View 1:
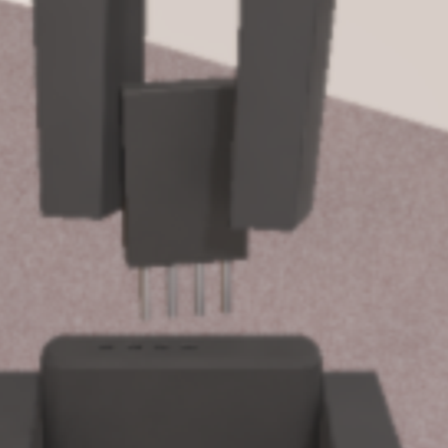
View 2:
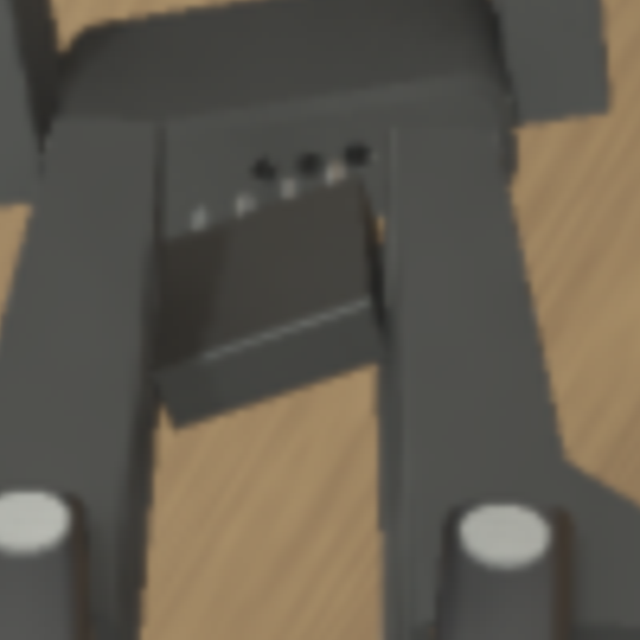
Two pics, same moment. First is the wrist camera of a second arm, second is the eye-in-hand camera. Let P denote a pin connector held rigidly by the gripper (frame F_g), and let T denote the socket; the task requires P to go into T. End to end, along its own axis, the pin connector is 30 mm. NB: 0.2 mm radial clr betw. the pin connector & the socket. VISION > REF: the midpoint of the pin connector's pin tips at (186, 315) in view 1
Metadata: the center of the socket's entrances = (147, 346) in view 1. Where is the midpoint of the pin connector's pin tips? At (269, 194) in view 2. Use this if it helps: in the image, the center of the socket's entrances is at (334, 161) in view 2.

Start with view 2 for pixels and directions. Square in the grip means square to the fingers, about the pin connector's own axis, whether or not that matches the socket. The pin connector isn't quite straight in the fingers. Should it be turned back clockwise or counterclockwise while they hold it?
It should be turned back clockwise, 22 degrees.
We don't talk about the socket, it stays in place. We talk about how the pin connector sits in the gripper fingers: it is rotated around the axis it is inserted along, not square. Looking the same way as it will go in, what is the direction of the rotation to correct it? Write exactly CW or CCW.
CW
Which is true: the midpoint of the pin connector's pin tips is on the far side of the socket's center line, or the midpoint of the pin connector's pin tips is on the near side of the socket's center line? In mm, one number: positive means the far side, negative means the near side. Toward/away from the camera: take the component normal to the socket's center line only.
1
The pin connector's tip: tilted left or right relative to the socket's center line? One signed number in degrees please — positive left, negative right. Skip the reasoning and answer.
1
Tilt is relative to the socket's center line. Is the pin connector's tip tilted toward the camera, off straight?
No.
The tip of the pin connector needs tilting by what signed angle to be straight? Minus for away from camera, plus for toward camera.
+3°
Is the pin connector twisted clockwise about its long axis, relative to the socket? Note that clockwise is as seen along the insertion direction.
no
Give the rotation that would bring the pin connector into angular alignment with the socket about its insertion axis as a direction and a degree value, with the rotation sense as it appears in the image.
clockwise 11 deg
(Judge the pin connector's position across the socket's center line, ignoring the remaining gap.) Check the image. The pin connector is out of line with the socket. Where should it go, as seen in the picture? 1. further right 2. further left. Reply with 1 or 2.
1
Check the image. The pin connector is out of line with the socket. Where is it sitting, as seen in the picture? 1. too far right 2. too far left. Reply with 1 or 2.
2
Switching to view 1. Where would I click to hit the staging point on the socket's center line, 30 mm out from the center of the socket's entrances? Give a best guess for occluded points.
(145, 113)
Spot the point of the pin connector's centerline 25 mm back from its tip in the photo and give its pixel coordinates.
(182, 122)
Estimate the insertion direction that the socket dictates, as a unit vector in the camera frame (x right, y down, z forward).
[0.00, 0.94, 0.35]
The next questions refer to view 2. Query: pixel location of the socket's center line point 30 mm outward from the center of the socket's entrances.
(341, 347)
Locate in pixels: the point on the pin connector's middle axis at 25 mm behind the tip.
(270, 336)
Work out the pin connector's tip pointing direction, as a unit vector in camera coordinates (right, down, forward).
[0.00, -0.35, 0.94]
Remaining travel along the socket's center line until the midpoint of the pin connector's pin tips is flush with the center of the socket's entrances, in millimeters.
4 mm
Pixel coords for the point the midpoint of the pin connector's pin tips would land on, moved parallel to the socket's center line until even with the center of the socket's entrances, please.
(269, 171)
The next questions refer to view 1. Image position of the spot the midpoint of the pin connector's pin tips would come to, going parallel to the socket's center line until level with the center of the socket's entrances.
(186, 346)
